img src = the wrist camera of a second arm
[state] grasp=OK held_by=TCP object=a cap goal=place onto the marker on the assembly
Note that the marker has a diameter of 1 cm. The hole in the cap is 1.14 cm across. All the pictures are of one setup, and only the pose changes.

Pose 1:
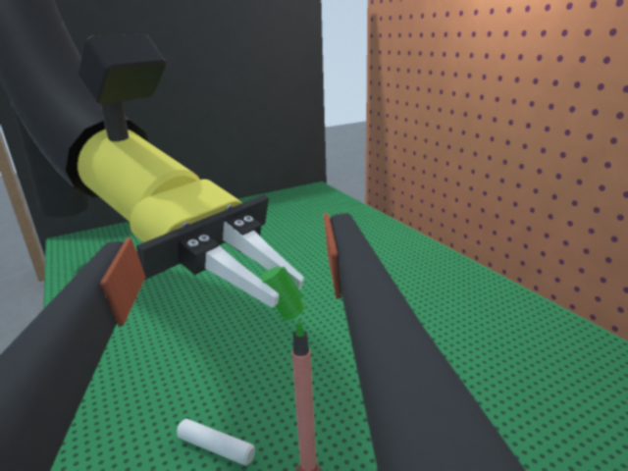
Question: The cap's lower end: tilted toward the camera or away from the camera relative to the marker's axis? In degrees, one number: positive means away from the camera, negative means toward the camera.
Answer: -8
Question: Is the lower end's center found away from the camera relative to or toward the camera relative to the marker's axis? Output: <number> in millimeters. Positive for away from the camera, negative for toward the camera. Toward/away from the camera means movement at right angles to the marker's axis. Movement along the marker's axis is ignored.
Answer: -0.7
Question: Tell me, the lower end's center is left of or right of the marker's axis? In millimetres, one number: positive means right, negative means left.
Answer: -2.7
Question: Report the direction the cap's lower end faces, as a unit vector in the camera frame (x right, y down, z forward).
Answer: [0.49, 0.83, 0.28]

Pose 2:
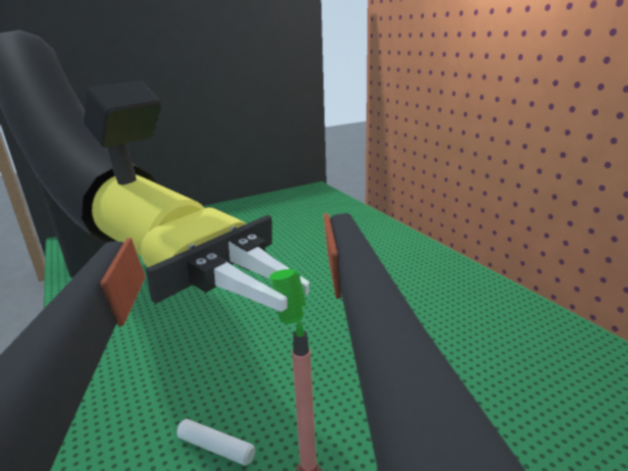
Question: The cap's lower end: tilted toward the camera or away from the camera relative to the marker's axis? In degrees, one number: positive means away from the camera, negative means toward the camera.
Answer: -8
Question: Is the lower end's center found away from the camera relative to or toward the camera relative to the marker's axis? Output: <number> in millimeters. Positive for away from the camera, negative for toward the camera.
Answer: -1.1
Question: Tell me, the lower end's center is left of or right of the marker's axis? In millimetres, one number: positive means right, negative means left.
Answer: -4.3
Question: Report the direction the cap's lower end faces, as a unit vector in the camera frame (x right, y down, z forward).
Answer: [0.18, 0.93, 0.31]

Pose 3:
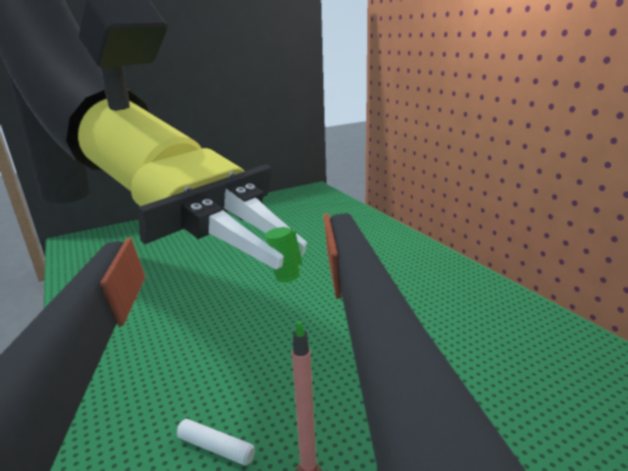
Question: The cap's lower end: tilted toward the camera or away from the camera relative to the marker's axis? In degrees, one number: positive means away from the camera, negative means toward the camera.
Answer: -1
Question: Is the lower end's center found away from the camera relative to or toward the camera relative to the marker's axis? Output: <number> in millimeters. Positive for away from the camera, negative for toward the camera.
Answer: 6.1
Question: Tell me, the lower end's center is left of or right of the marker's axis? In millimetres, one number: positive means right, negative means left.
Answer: -4.8
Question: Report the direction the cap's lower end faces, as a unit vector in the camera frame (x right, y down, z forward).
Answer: [0.17, 0.90, 0.41]

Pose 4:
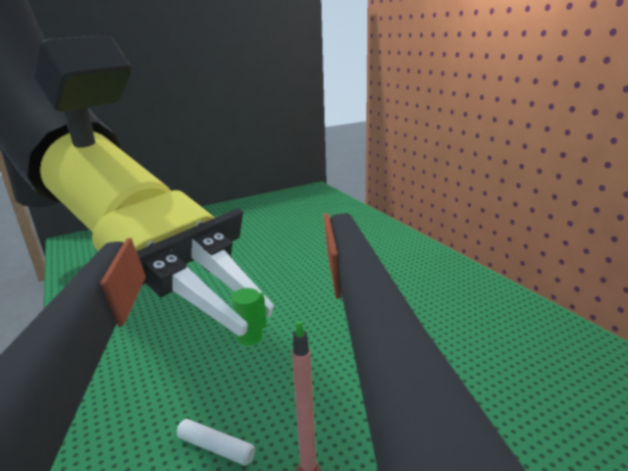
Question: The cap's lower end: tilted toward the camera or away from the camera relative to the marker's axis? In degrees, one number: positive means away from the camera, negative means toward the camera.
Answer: 3
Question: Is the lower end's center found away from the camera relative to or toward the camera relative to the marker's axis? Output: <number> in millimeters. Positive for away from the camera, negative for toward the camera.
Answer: -12.9
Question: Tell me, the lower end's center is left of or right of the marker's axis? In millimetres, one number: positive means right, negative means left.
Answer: -29.4
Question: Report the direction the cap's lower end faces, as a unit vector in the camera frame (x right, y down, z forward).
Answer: [0.01, 0.88, 0.47]

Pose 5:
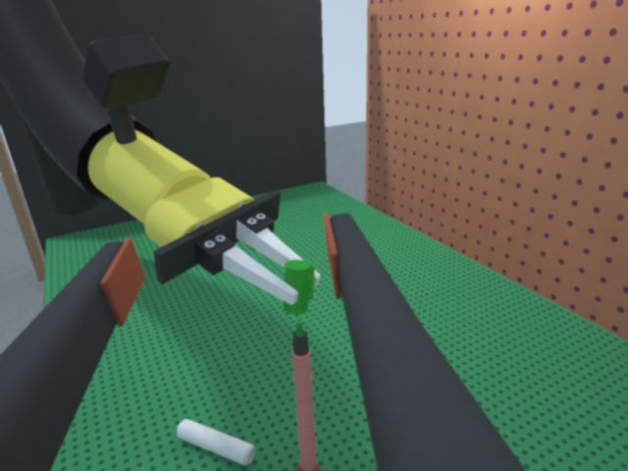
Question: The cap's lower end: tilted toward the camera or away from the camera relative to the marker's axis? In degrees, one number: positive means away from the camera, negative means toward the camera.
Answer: -5
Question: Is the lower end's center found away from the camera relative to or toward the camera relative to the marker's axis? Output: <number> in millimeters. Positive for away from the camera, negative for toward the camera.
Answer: 0.3
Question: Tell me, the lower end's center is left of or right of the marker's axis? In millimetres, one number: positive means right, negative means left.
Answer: -1.6
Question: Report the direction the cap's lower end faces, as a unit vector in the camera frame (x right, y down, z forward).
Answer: [-0.05, 0.94, 0.33]

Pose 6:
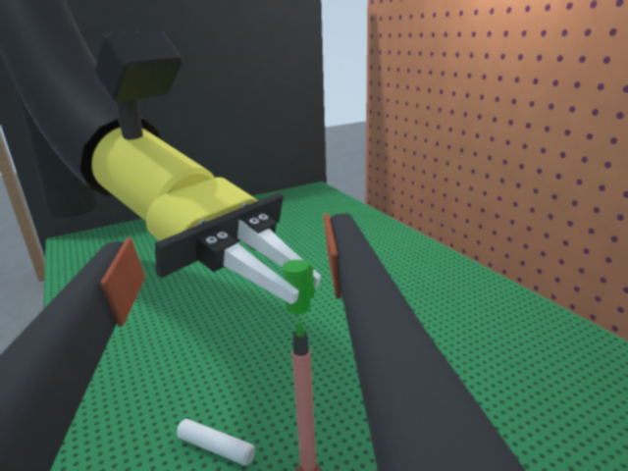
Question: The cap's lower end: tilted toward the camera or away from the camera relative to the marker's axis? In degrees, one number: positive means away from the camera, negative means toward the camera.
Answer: 0
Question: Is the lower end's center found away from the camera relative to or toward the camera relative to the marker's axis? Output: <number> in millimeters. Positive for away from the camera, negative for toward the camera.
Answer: 0.0
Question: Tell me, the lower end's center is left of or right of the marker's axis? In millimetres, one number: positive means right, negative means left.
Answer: 0.0
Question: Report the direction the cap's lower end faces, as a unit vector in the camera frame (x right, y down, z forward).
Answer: [0.04, 0.90, 0.43]

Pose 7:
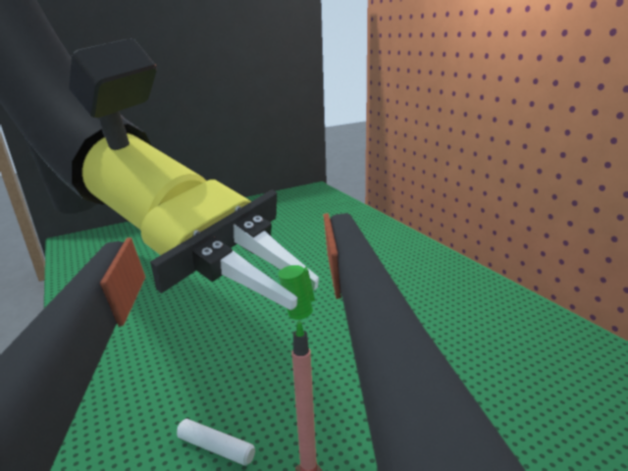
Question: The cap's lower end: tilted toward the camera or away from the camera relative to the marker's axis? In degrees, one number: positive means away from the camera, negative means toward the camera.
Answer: 0
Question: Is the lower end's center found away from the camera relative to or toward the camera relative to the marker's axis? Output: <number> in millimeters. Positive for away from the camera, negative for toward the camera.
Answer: -0.7
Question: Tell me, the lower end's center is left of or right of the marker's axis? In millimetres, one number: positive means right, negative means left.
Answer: 1.3
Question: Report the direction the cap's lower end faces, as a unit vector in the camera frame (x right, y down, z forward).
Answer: [0.18, 0.89, 0.43]

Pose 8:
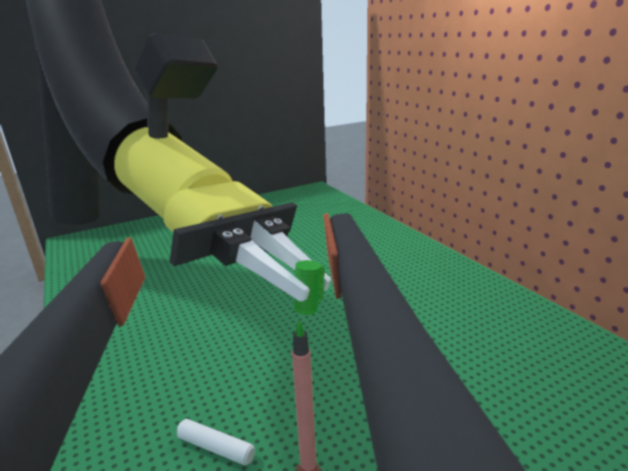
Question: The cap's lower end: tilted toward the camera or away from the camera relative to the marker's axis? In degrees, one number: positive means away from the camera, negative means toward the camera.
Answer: -6
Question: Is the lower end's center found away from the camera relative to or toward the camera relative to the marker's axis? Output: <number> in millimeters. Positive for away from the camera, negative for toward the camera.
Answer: 1.7
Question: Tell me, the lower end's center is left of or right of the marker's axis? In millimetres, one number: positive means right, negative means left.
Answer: 4.4
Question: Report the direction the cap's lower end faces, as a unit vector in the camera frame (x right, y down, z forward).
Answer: [-0.05, 0.94, 0.32]
